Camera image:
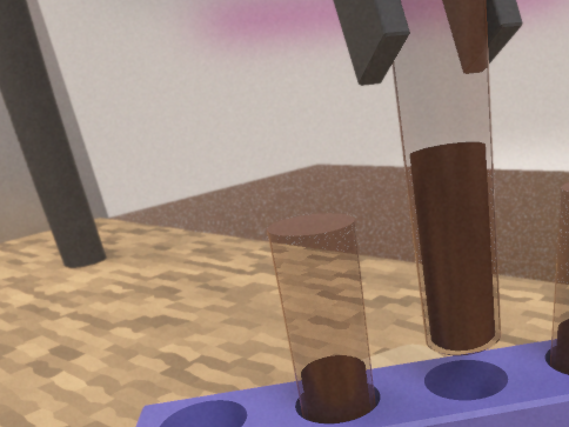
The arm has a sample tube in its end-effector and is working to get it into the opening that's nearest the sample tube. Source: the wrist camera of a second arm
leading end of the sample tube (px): (463, 339)
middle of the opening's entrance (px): (465, 378)
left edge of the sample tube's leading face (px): (429, 342)
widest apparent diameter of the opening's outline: 84 px
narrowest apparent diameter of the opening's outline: 40 px
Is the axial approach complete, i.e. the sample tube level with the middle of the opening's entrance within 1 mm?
no
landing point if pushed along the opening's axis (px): (464, 377)
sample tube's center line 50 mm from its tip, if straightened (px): (459, 172)
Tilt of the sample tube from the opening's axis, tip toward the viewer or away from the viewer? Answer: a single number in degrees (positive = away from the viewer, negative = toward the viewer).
1
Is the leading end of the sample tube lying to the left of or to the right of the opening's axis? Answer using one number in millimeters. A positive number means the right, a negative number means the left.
-0.5
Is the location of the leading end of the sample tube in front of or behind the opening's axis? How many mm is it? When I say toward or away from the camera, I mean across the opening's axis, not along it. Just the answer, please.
behind, 0.7 mm
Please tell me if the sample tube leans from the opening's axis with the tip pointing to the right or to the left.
right
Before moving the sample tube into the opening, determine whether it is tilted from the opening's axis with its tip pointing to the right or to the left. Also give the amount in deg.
right, 3 degrees
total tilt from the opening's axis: 3 degrees
